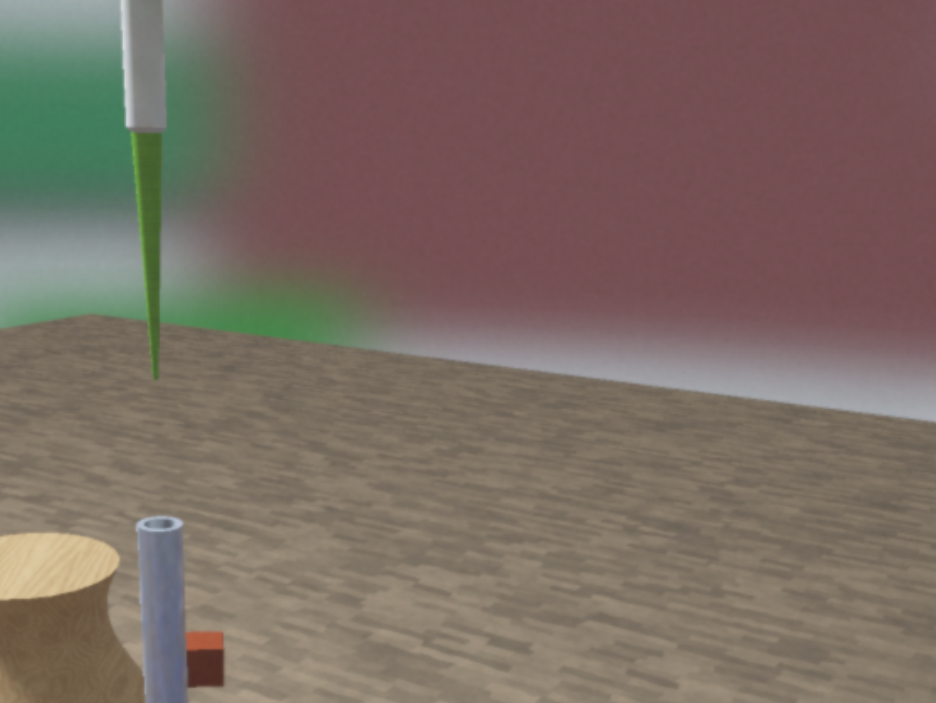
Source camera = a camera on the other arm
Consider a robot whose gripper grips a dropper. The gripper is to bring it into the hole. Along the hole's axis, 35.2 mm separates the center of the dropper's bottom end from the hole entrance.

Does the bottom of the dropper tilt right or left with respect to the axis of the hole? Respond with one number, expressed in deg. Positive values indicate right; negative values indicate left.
0
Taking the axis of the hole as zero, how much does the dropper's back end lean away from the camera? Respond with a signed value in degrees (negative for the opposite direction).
0
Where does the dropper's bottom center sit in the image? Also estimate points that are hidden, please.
(155, 379)
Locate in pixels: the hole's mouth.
(159, 523)
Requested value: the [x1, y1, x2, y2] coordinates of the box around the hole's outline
[143, 518, 176, 529]
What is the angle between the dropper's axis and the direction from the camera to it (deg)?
78 degrees
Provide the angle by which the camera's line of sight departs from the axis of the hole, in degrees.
71 degrees
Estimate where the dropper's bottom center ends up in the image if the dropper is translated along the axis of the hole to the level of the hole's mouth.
(161, 523)
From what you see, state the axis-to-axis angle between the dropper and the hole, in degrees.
0 degrees
